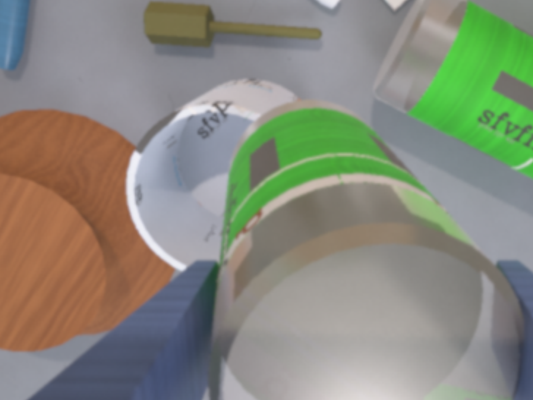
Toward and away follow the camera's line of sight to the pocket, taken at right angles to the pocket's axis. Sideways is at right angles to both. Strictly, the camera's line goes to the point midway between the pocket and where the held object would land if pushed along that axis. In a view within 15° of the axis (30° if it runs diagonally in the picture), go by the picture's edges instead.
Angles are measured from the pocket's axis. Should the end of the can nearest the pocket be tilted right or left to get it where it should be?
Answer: right

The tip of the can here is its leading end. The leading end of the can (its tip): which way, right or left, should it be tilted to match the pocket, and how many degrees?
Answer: Right, 10°

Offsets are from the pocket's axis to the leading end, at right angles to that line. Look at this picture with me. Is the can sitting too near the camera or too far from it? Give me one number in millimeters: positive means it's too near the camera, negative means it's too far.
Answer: +23.8 mm

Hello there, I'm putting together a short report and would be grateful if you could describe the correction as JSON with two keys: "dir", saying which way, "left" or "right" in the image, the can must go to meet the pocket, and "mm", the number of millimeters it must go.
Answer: {"dir": "left", "mm": 20.4}

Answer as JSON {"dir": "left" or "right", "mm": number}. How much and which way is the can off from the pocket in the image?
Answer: {"dir": "right", "mm": 20.4}
